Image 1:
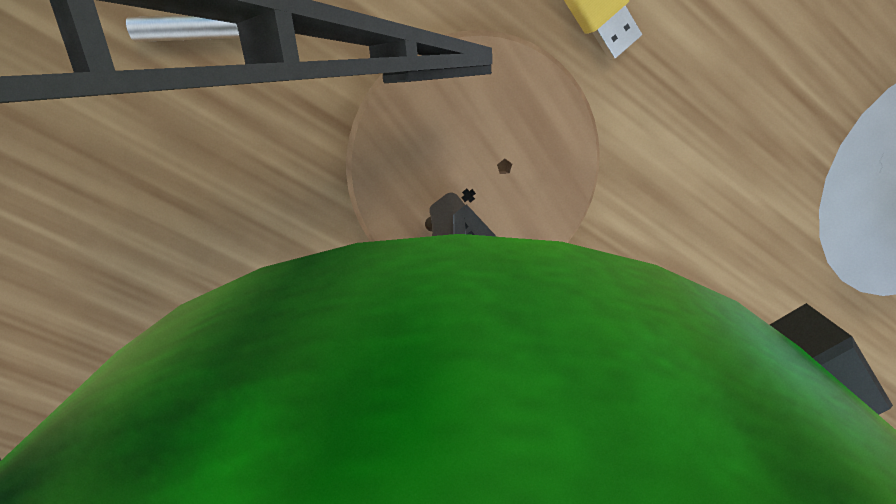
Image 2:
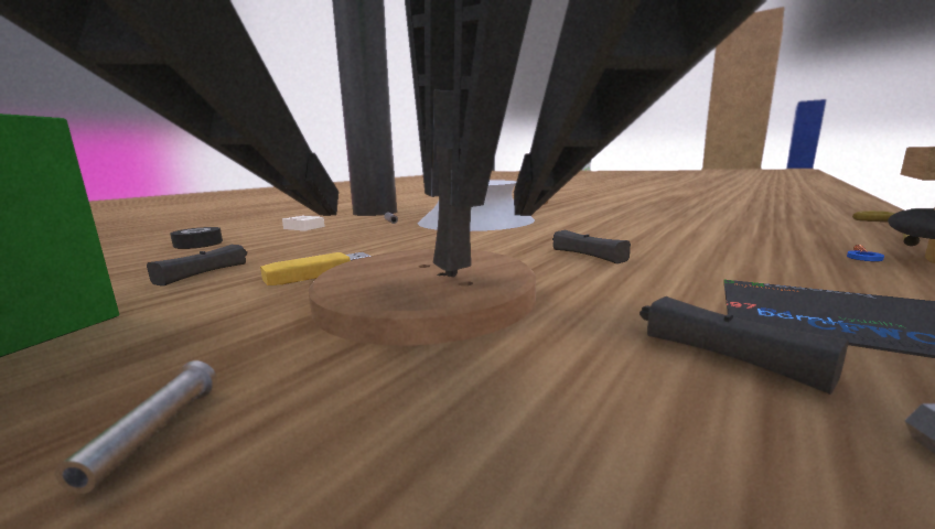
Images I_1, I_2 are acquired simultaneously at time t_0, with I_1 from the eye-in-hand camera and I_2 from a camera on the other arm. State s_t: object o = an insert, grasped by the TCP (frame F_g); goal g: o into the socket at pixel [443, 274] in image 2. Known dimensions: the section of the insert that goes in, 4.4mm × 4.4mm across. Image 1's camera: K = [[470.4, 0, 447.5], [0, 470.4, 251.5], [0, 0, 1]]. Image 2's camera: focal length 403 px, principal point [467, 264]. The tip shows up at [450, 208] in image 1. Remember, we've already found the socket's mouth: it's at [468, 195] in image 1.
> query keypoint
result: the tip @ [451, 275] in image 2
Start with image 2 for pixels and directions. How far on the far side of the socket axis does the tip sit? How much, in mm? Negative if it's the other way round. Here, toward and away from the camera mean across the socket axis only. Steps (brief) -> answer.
Image 2: tip at [451, 275], socket at [443, 274]
Image 1: tip at [450, 208], socket at [468, 195]
Let g be the gap along the axis, d the offset away from image 2's camera, and s the offset to the right in image 2
s ≈ 3.2 mm
In image 2 it looks -0.6 mm out along the axis: 0.96 g + 0.28 d = -0.6
In image 1 it looks -7.5 mm across the axis (right is positive): 0.79 d - 0.61 s = -7.5
Solving: g = 1.4 mm, d = -7.0 mm
So: -7.0
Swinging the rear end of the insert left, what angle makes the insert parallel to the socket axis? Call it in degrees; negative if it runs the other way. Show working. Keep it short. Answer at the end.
Tip at [451, 275]
20 mm back along its center line: [454, 225]
If it were straight, that would be at [449, 223]
The difference has a component of 4.5 px right
At about 2.75 px/mm, that's 4.5 / 2.75 = 1.6 mm
Its rear end leans asin(1.6 / 20) = 5° that way, so its tip points left
So: 5
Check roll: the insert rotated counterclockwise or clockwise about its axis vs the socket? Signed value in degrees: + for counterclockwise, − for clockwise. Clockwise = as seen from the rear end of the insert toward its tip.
1
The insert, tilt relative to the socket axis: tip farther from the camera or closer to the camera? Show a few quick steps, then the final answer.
If it were straight, the insert would be seen about 74° from end-on
It's seen about 64° from end-on
Its rear end leans 74 - 64 = 10° closer to the camera, so its tip points farther from the camera
So: farther
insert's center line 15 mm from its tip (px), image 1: [451, 223]
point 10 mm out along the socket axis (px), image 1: [474, 201]
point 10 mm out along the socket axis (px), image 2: [442, 249]
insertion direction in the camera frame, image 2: [0.03, 0.97, 0.26]
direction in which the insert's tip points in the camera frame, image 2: [-0.06, 0.91, 0.40]
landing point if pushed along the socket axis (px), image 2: [451, 278]
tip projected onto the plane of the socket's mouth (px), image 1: [449, 207]
